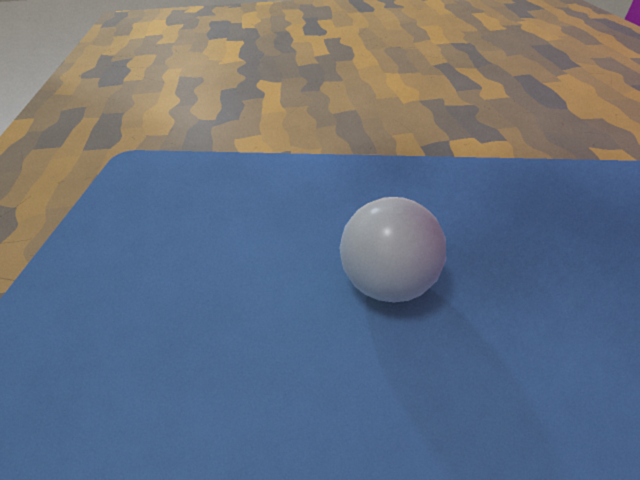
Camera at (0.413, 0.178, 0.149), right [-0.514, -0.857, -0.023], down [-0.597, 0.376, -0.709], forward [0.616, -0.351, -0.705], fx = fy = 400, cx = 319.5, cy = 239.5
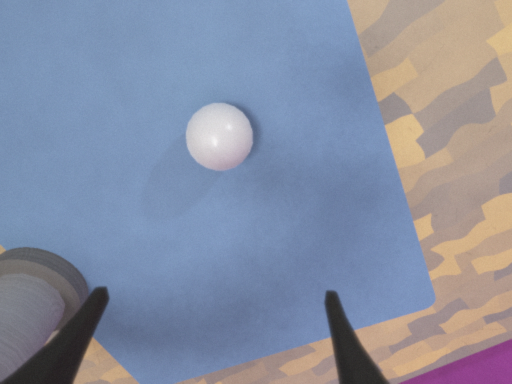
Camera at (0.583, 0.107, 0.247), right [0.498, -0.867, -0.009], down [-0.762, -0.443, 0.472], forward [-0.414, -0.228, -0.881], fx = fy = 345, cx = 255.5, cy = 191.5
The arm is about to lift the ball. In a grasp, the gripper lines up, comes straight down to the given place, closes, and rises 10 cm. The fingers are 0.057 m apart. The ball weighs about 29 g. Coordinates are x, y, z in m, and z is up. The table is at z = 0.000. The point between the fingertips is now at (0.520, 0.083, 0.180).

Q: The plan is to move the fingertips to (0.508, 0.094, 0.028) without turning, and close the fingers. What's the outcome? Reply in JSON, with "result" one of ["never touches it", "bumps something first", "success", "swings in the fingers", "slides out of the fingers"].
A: {"result": "success"}

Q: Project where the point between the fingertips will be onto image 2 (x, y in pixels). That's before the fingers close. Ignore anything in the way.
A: (219, 129)

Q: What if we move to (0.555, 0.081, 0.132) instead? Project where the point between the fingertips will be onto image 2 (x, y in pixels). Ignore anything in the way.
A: (283, 128)

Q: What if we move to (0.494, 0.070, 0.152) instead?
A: (226, 298)

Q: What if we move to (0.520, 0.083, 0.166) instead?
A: (221, 259)

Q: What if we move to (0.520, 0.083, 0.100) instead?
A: (235, 168)

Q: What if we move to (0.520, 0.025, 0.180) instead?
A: (391, 367)

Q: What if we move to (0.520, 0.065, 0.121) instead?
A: (270, 208)

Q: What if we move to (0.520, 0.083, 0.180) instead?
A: (216, 295)
